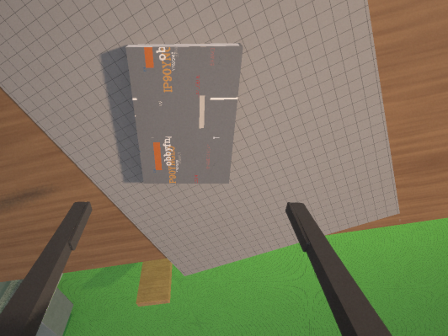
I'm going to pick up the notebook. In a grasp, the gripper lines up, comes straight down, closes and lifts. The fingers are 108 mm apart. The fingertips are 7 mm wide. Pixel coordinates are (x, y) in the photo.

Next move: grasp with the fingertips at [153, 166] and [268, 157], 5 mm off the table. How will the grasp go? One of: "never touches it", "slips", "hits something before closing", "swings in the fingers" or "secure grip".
hits something before closing
